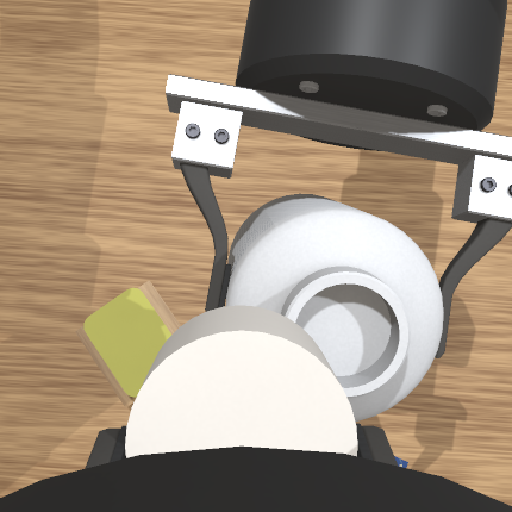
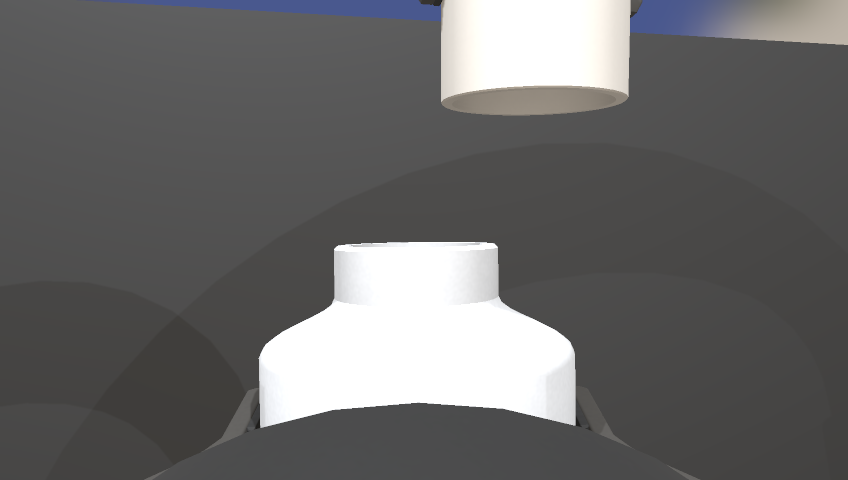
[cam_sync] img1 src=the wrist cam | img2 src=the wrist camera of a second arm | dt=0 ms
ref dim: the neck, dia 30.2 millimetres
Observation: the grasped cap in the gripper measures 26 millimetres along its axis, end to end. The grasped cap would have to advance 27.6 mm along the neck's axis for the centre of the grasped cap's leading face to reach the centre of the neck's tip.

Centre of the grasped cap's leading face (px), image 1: (240, 398)
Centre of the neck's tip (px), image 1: (346, 336)
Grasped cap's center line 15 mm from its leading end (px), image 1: (241, 423)
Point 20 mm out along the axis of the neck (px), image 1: (362, 360)
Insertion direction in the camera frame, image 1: [-0.01, -0.09, 1.00]
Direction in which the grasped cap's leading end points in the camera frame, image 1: [-0.01, -0.04, 1.00]
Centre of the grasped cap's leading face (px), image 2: (532, 103)
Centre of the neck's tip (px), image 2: (415, 244)
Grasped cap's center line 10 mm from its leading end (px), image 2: (532, 52)
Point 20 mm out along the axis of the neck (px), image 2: (414, 136)
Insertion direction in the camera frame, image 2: [0.01, 1.00, 0.03]
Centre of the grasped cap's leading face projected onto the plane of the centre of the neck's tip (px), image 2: (533, 241)
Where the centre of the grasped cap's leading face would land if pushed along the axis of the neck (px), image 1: (239, 358)
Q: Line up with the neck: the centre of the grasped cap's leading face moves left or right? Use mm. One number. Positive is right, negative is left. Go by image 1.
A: 25.4
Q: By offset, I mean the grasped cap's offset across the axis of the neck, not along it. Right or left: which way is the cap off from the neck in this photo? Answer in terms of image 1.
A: It's off to the left.
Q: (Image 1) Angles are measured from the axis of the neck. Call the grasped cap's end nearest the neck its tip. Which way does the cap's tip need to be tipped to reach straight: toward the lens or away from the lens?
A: Toward the lens, by 3°.
